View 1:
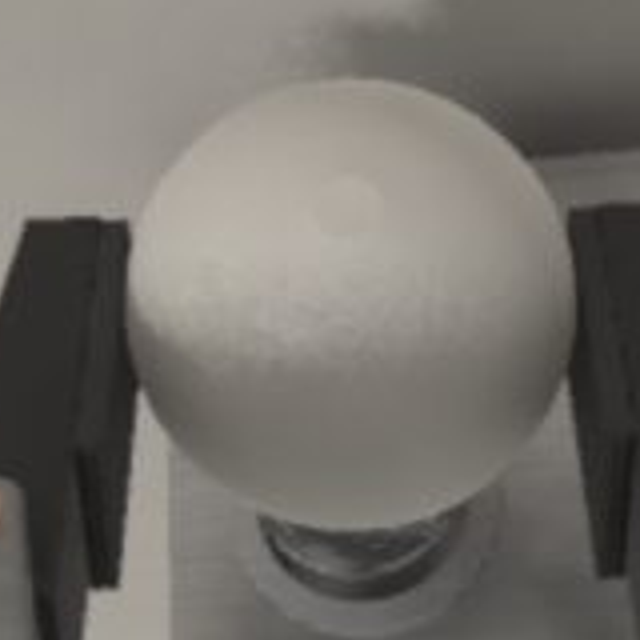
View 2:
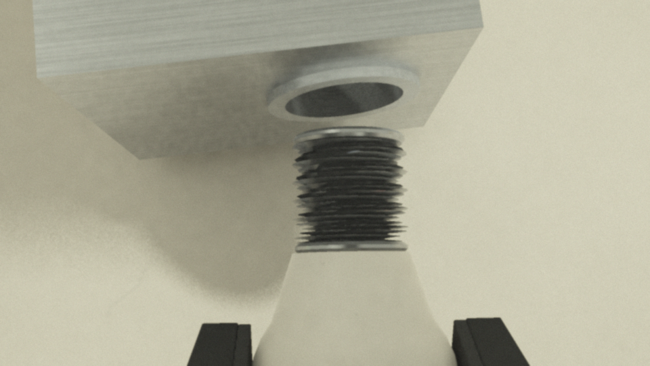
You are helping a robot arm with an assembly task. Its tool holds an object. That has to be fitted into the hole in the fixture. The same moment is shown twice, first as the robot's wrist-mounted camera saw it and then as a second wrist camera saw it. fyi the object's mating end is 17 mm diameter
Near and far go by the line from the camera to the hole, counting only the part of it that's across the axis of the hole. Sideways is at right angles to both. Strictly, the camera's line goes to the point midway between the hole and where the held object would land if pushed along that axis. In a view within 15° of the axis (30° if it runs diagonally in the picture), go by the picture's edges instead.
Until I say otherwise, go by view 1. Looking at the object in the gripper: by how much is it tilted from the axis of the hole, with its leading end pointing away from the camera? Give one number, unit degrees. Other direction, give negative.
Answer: 0
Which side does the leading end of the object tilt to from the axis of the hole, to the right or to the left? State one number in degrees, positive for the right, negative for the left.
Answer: -6
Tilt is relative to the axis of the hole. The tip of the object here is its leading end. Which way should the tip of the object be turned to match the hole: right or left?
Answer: Right
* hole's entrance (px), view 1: (362,496)
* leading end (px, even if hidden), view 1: (355,480)
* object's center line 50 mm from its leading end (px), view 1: (348,208)
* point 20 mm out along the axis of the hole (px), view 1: (333,423)
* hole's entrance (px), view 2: (344,101)
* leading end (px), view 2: (348,136)
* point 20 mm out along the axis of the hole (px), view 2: (361,235)
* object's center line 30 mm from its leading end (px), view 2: (353,345)
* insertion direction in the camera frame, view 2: [-0.12, -0.98, 0.16]
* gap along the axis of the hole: 5.4 mm
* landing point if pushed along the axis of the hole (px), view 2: (344,100)
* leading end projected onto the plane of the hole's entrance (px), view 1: (362,499)
